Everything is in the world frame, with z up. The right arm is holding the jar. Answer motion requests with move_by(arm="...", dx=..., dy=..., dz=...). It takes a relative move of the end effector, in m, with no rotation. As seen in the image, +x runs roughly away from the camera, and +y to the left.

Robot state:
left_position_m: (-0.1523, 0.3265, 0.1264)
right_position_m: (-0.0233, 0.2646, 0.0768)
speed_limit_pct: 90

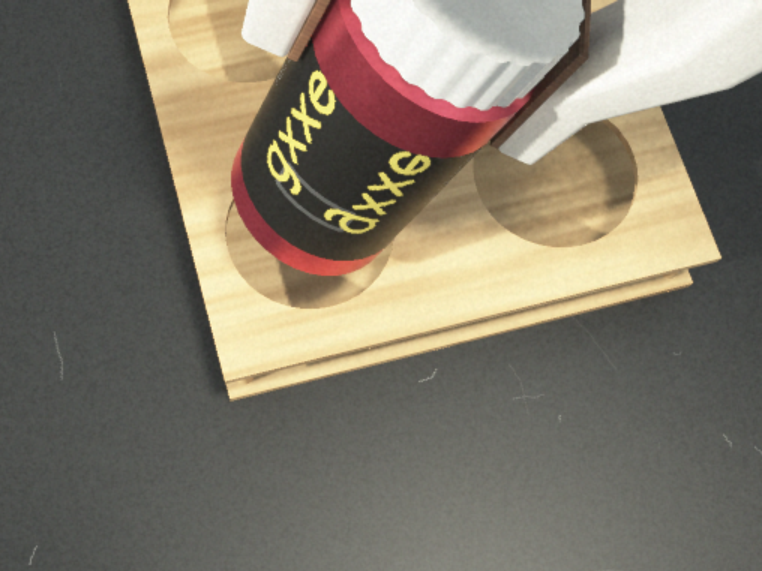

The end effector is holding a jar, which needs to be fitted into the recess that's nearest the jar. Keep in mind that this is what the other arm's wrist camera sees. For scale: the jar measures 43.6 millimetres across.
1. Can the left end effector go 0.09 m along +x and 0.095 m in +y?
move_by(arm="left", dx=0.0900, dy=0.0950, dz=0.0000)
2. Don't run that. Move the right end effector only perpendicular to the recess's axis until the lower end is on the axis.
move_by(arm="right", dx=-0.0013, dy=0.0003, dz=0.0000)
